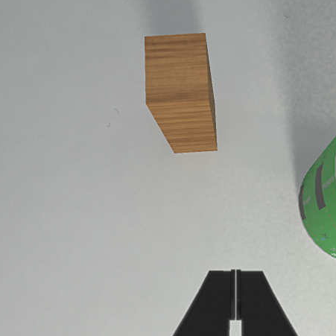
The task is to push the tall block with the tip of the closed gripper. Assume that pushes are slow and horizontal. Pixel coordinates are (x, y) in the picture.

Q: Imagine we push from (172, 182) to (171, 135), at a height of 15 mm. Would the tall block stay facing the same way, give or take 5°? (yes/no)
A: no

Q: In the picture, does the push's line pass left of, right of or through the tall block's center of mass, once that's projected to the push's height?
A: Left of it

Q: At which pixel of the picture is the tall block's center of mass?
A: (187, 103)
